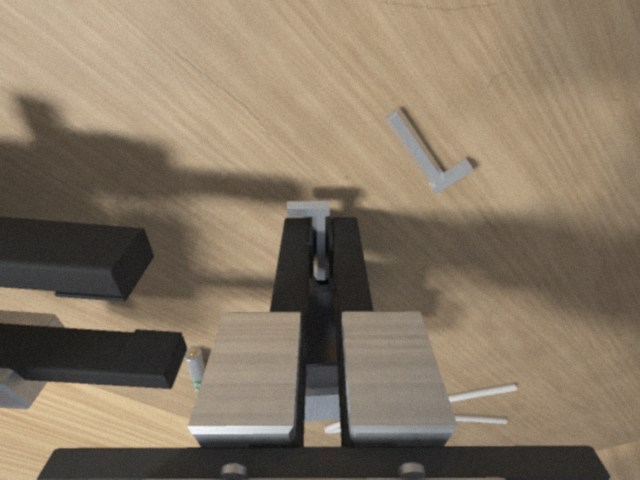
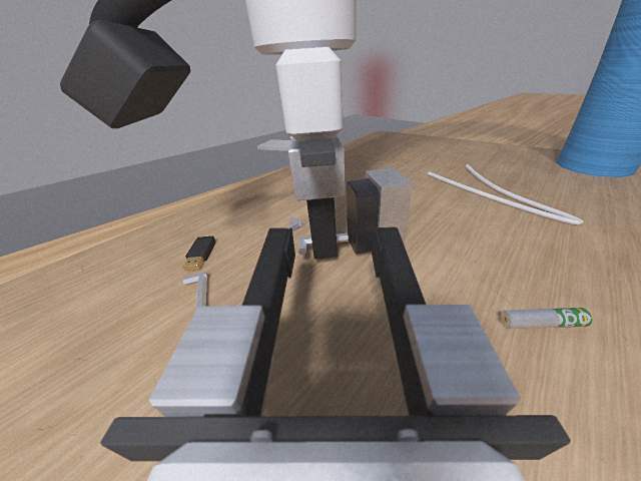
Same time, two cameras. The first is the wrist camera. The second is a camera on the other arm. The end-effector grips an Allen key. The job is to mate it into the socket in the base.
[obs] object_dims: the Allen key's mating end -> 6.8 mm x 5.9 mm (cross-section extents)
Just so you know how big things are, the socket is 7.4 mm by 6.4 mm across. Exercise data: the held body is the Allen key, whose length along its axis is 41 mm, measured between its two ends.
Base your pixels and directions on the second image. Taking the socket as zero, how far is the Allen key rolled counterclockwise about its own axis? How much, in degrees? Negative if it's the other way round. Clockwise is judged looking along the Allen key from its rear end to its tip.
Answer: 0
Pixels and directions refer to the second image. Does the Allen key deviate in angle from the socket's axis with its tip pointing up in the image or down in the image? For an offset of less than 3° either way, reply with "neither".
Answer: Down
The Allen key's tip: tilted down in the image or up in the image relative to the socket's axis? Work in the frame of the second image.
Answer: Down
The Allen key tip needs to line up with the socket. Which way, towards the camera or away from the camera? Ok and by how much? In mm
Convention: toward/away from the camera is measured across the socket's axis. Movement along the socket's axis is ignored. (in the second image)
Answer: 1 mm away
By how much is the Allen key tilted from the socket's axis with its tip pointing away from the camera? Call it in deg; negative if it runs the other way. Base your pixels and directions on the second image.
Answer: -6
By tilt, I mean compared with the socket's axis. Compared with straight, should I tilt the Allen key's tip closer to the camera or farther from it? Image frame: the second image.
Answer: Farther from the camera.
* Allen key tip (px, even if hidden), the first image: (321, 276)
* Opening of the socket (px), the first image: (323, 280)
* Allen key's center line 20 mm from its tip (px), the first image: (321, 242)
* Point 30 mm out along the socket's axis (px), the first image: (314, 229)
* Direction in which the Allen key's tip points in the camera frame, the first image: [0.01, 0.79, 0.61]
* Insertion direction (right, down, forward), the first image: [0.13, 0.79, 0.60]
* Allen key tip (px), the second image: (347, 237)
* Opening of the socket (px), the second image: (350, 236)
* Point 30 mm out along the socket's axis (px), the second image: (314, 242)
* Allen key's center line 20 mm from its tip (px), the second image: (323, 239)
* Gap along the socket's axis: 3 mm
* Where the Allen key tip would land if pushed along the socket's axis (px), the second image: (351, 236)
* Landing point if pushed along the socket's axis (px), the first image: (322, 280)
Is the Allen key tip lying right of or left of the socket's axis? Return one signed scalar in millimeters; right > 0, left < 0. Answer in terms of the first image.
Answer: -1
